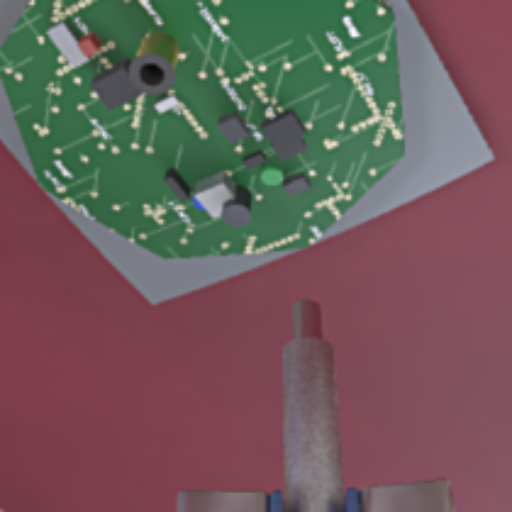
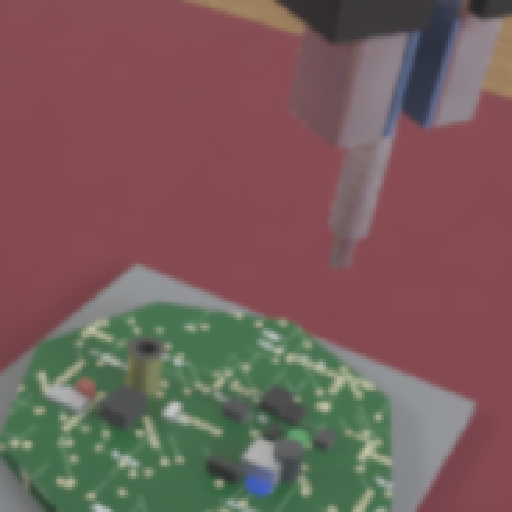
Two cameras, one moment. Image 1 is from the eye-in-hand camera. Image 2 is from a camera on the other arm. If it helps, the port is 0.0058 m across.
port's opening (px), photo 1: (151, 74)
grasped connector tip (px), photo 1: (306, 304)
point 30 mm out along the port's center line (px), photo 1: (125, 156)
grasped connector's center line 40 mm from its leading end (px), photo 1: (314, 492)
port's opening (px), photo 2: (146, 348)
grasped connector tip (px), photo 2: (338, 264)
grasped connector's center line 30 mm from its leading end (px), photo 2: (366, 158)
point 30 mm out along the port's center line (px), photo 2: (156, 250)
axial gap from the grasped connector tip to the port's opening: 37.1 mm
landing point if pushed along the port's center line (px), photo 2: (316, 387)
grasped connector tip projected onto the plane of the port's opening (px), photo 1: (301, 187)

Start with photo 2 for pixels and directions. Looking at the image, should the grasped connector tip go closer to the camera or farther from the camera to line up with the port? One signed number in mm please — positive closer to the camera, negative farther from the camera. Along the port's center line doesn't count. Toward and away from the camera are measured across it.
-6.1

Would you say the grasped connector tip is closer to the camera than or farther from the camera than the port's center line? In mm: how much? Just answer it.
closer, 6.1 mm

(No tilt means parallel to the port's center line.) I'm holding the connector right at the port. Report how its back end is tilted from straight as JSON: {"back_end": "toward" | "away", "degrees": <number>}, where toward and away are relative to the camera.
{"back_end": "toward", "degrees": 4}

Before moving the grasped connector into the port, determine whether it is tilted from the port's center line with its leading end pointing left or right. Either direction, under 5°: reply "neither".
neither

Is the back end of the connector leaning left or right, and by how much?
Right, 3°

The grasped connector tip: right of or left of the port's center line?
right

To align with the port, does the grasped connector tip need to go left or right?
left

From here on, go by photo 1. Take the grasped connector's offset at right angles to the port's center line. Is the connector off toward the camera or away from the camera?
away from the camera

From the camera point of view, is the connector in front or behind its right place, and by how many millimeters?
Behind, 26.5 mm
